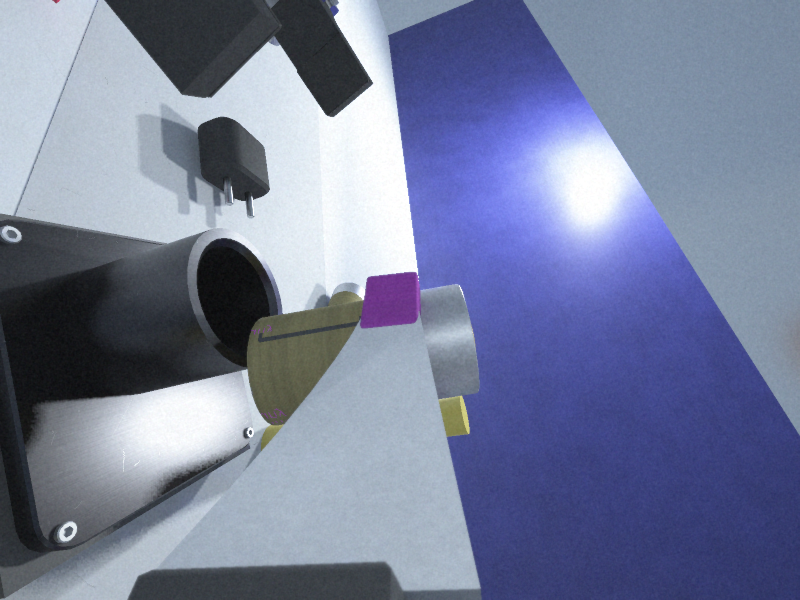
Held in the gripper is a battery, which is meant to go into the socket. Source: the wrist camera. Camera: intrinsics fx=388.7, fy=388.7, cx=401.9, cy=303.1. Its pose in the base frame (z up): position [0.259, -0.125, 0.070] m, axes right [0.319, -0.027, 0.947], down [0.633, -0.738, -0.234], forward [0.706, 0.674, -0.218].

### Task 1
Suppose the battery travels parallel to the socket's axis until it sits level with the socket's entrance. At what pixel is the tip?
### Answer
(262, 372)

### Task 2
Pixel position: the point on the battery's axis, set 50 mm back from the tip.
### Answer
(431, 343)

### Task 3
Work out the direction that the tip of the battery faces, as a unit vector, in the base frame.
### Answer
[-0.18, -0.07, -0.98]

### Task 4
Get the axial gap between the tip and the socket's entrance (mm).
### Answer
3 mm

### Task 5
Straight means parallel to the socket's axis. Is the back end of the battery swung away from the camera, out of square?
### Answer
Yes

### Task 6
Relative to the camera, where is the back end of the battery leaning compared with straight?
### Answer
Away from the camera

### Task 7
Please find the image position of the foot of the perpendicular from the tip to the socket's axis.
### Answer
(251, 295)

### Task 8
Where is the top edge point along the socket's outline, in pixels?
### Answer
(229, 244)

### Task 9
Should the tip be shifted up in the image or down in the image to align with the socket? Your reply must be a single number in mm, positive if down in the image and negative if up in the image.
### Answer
-24

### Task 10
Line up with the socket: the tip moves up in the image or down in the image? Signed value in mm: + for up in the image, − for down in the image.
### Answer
+24

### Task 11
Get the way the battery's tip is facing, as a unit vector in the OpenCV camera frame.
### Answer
[-0.98, 0.17, 0.04]

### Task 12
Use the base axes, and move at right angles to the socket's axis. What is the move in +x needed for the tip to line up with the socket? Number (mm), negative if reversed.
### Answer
-17

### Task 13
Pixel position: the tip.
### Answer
(271, 370)

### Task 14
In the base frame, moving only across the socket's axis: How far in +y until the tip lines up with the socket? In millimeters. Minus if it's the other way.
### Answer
+17

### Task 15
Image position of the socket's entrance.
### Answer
(243, 297)
